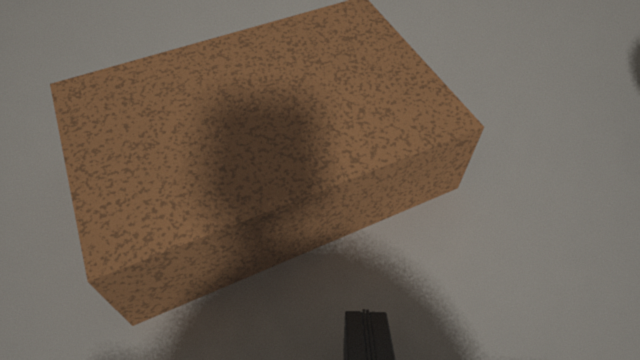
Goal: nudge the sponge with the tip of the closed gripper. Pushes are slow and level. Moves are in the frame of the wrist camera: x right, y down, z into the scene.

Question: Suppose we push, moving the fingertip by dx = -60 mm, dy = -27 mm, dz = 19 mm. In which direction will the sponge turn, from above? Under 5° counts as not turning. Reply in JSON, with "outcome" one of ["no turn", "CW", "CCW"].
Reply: {"outcome": "CW"}

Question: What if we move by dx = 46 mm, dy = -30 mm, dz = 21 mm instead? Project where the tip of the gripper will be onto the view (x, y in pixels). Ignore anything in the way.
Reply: (514, 205)

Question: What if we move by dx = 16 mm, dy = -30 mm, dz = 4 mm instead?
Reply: (424, 206)

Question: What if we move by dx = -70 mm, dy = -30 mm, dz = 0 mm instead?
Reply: (81, 209)

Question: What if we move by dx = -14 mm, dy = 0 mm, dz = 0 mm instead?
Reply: (308, 329)
